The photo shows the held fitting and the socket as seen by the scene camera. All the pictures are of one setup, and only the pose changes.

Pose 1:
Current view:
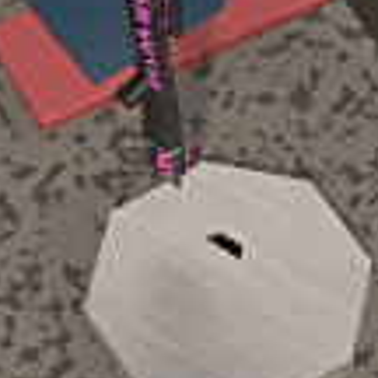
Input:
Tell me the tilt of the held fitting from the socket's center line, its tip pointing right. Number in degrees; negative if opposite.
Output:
2.0
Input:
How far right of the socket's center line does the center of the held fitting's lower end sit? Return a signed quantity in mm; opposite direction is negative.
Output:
-9
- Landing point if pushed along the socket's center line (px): x=175, y=223
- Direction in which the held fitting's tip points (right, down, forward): [0.01, 0.32, 0.95]

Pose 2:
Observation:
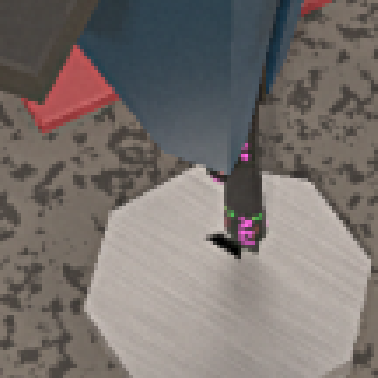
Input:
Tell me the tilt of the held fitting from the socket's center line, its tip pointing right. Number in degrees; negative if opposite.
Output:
1.1
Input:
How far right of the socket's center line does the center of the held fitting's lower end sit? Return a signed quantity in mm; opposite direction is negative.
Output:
3
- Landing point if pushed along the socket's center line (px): x=246, y=251
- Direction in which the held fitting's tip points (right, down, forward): [-0.01, 0.35, 0.94]

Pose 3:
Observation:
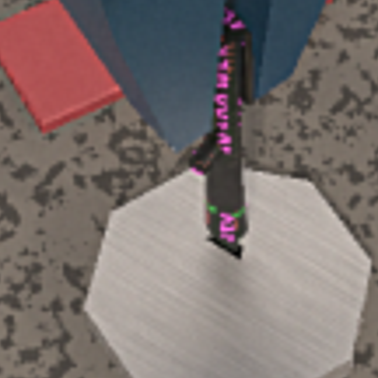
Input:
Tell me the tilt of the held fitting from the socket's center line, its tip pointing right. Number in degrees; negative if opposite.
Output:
0.3
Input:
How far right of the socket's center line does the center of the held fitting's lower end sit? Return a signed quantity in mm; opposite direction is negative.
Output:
0
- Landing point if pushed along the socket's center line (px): x=227, y=244
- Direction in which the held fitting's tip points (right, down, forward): [-0.02, 0.37, 0.93]

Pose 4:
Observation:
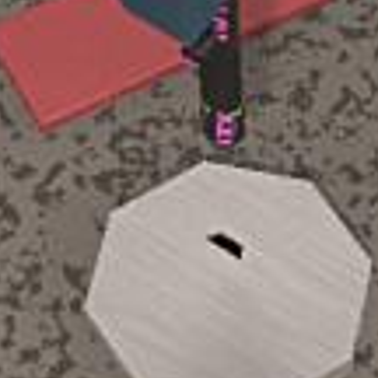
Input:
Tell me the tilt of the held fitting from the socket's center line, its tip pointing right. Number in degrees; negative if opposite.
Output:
0.0
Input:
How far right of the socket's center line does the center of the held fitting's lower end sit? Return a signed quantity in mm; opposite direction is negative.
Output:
0
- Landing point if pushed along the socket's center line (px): x=227, y=244
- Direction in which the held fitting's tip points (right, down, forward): [-0.03, 0.36, 0.93]

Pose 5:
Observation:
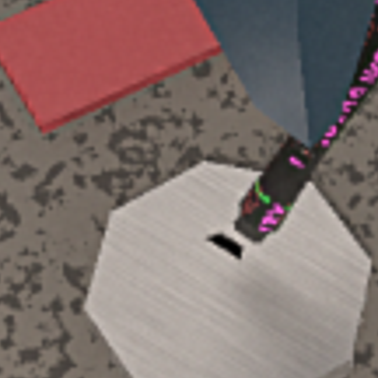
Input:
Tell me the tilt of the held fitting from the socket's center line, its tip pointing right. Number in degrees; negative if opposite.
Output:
-20.5
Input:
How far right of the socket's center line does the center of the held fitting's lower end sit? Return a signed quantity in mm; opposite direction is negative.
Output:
3
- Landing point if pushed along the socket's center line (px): x=246, y=255
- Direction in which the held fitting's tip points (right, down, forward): [-0.37, 0.37, 0.85]
